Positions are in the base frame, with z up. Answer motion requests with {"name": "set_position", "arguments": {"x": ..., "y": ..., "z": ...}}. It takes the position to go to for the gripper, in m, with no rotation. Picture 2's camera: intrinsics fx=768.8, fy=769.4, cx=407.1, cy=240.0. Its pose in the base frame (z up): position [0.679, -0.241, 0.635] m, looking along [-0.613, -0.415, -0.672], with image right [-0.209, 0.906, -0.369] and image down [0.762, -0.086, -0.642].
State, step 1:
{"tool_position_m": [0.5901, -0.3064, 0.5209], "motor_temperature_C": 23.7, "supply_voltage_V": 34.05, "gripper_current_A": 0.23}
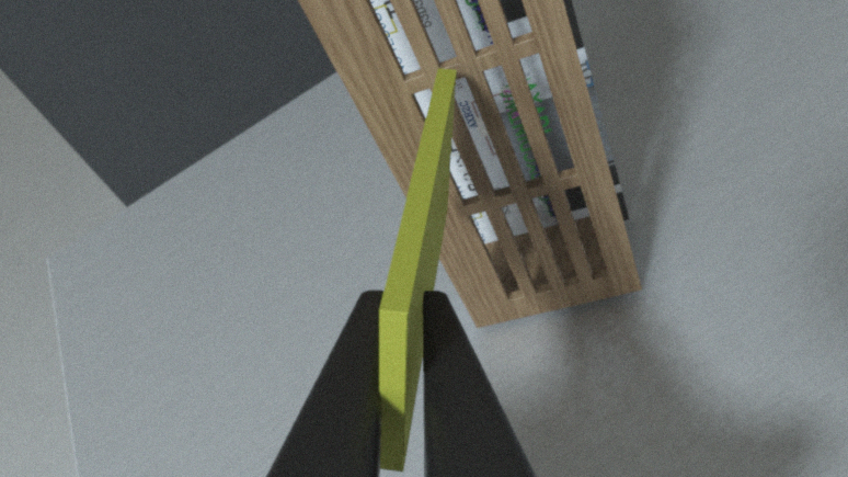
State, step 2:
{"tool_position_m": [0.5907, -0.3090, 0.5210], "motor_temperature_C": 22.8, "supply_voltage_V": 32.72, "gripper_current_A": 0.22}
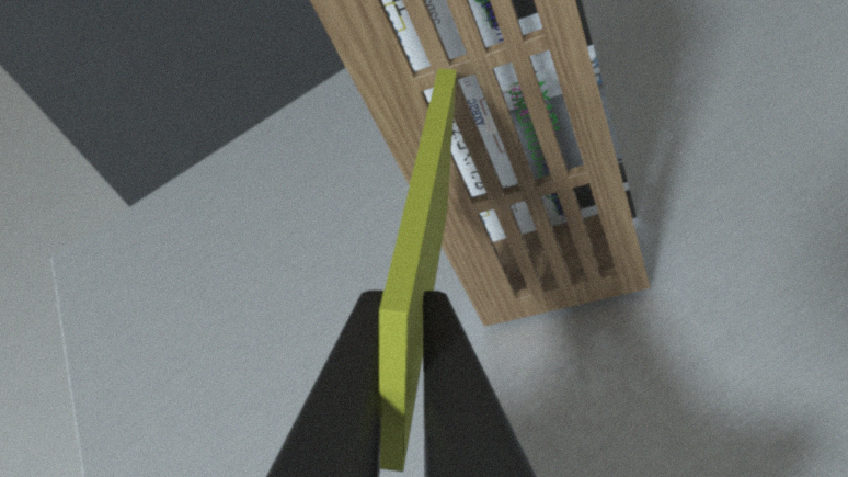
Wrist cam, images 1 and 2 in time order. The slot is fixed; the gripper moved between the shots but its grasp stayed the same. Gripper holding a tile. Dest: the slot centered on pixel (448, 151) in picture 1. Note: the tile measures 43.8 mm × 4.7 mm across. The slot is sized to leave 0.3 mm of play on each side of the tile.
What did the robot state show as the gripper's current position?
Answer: [0.5907, -0.3090, 0.5210]
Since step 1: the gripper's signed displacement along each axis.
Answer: [0.0006, -0.0026, 0.0001]
